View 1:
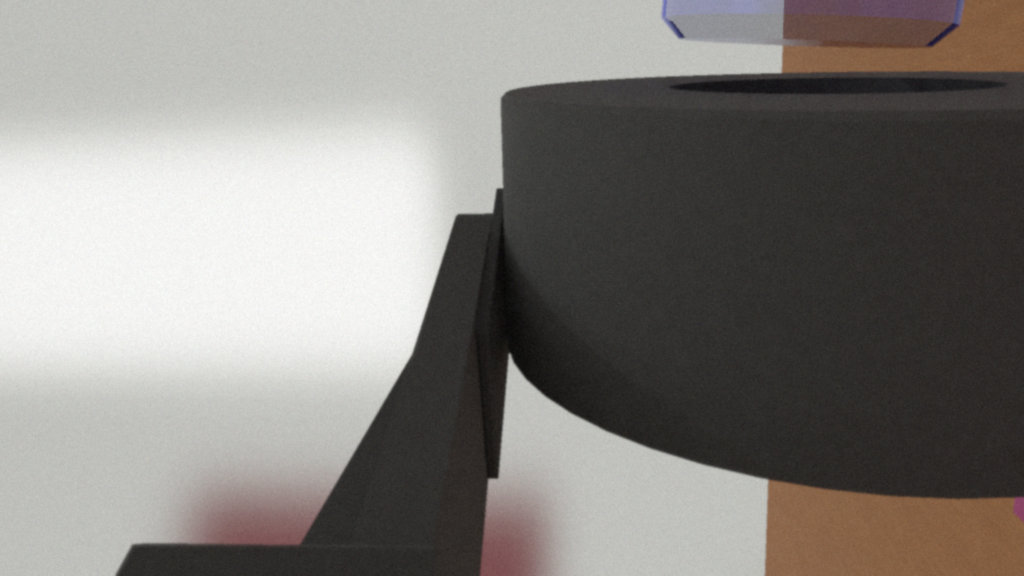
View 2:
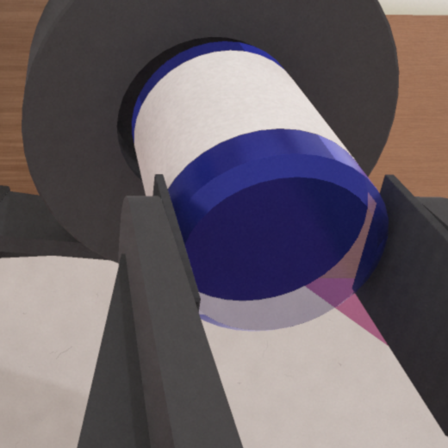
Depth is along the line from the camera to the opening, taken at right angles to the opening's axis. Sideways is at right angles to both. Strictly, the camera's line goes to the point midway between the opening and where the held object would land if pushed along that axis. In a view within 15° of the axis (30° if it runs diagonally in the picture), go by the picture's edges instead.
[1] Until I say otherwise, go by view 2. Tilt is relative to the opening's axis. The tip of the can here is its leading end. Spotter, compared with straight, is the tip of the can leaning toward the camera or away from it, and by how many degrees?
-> Toward the camera, 4°
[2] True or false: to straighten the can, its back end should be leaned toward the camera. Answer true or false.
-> true
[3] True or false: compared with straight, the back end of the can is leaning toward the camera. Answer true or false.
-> false
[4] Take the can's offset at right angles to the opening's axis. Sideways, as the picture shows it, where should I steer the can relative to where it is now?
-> Further left
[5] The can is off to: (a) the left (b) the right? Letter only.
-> b
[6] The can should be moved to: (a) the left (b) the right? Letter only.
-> a
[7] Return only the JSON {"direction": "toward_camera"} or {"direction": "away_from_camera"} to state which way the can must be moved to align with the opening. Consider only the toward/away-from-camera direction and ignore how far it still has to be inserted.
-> {"direction": "away_from_camera"}
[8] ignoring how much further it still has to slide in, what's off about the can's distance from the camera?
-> it's too close
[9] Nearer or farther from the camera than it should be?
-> nearer
